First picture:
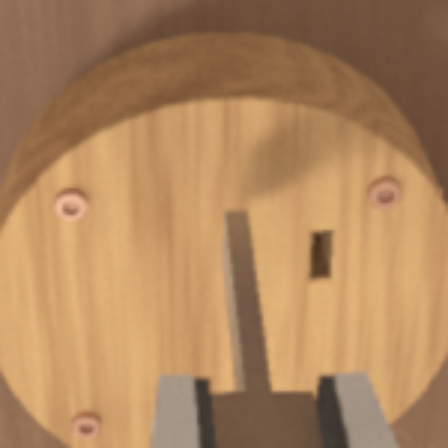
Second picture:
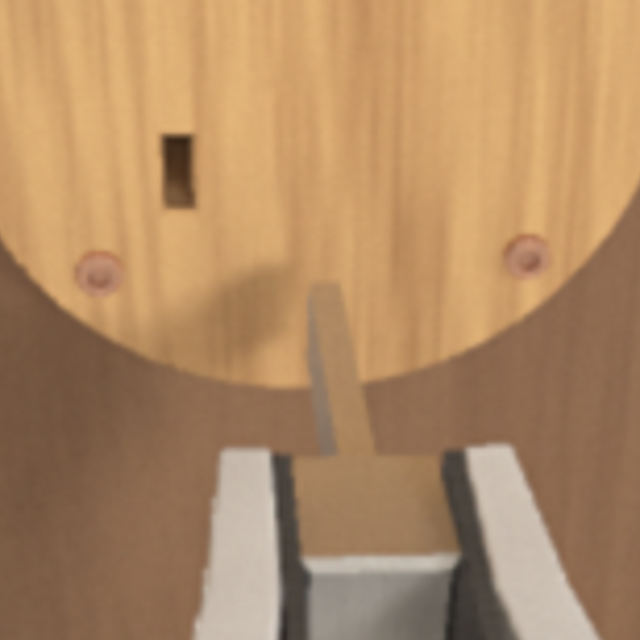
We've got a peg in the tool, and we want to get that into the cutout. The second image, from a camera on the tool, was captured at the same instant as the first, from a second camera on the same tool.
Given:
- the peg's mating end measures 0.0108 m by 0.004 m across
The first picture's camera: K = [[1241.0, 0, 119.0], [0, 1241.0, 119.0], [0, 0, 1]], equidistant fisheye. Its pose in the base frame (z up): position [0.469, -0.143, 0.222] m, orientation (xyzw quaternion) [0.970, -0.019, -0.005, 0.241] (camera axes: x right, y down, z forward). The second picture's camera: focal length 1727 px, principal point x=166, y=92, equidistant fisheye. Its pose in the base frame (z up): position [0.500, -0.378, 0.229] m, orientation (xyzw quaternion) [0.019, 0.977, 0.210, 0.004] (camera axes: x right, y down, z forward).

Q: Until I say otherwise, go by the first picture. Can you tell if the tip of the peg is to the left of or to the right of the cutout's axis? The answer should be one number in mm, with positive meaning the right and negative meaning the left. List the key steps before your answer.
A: Tip at x=234, y=235, cutout at x=322, y=256
Gap along the axis ≈ 13.8 mm
Pushed straight in, it lands at x=228, y=194
Its miss has a component of 79.4 px to the left
Scale that way ≈ 5.36 px/mm
Offset = 79.4 / 5.36 = 14.8 mm
Answer: -14.8

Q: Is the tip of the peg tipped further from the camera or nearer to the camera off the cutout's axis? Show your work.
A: If it were straight, the peg would be seen about 34° from end-on
It's seen about 39° from end-on
Its rear end leans 39 - 34 = 5° further from the camera, so its tip points nearer to the camera
Answer: nearer

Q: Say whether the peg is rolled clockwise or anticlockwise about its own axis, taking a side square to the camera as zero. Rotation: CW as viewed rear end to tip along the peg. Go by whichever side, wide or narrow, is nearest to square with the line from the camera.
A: clockwise

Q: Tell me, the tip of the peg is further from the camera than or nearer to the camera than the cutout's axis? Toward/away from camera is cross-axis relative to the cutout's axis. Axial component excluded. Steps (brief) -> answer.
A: The first picture: tip at x=234, y=235, cutout at x=322, y=256
The second picture: tip at x=323, y=321, cutout at x=177, y=174
Let g be the gap along the axis, d the offset away from the first picture's camera, and s the offset to the right in the first picture
s ≈ -14.8 mm
In the first picture it looks -7.1 mm out along the axis: 0.58 g + 0.81 d + 0.04 s = -7.1
In the second picture it looks 18.9 mm out along the axis: 0.45 g - 0.87 d + 0.19 s = 18.9
Solving: g = 13.7 mm, d = -17.9 mm
Answer: nearer
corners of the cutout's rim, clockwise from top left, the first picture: x=312, y=232, x=334, y=231, x=331, y=279, x=309, y=280
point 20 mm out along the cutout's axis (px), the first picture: x=337, y=320
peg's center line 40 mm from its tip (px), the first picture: x=254, y=401
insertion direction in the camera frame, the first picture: [0.00, -0.47, 0.88]
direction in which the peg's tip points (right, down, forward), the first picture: [0.00, -0.54, 0.84]
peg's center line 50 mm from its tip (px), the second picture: x=362, y=543
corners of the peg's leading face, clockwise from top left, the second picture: x=308, y=283, x=340, y=283, x=336, y=358, x=306, y=359
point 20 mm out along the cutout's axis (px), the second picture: x=178, y=250
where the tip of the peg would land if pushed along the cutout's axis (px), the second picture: x=314, y=267
